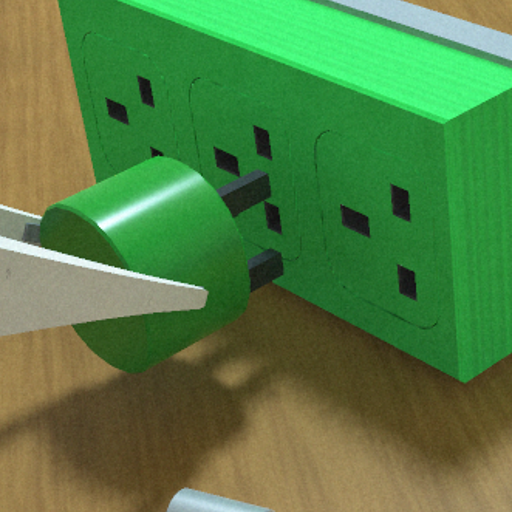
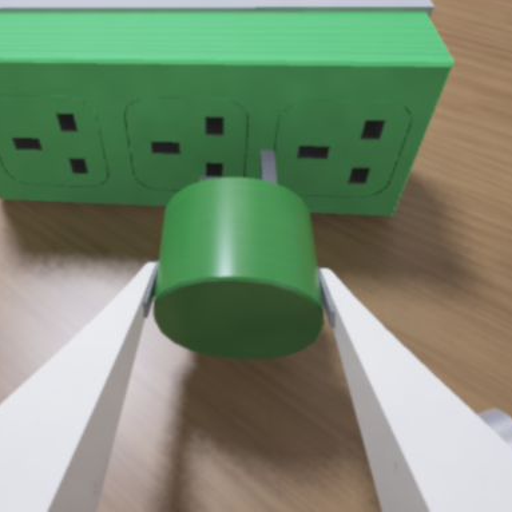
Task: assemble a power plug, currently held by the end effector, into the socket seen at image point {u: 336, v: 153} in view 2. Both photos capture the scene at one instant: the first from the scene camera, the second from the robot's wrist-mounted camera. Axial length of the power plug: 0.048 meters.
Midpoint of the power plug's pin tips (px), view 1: (248, 211)
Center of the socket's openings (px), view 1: (376, 230)
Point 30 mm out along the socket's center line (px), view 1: (282, 283)
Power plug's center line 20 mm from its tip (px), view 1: (185, 243)
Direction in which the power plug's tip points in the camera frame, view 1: [0.73, -0.44, 0.53]
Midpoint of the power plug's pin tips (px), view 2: (235, 179)
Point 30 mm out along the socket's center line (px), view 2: (352, 228)
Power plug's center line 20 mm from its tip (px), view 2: (236, 231)
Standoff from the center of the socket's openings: 13 mm
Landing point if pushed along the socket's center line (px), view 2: (235, 151)
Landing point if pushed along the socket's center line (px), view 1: (286, 191)

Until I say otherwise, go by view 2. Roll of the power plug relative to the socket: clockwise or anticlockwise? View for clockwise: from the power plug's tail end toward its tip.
Anticlockwise

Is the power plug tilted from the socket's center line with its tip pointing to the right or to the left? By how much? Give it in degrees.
0°

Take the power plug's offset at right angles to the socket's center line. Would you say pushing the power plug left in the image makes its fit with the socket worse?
Yes
